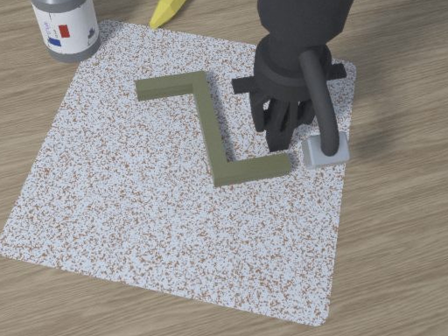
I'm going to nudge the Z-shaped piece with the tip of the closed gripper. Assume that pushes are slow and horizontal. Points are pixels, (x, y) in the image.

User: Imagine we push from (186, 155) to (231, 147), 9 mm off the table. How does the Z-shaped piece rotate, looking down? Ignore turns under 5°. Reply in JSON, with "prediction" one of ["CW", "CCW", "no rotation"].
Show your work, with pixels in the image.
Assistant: In the image, it goes mostly right.
The center of mass is at (209, 125).
The push's line passes below the center of mass.
Pushing right, below the center of mass, turns it counterclockwise.
Answer: {"prediction": "CCW"}
